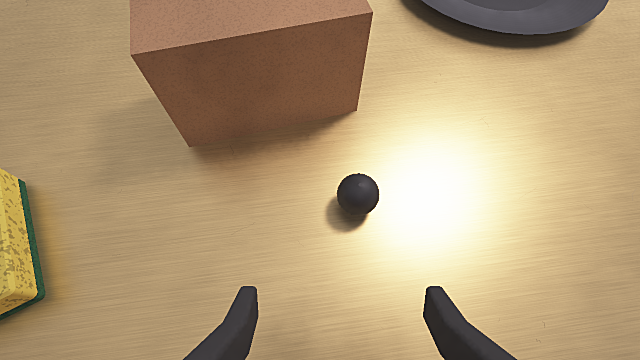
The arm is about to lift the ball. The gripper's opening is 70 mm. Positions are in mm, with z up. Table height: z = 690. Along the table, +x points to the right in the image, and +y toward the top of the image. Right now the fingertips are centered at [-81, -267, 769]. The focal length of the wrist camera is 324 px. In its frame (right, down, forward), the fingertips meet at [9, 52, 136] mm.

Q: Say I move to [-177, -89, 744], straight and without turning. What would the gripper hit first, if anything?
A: The box
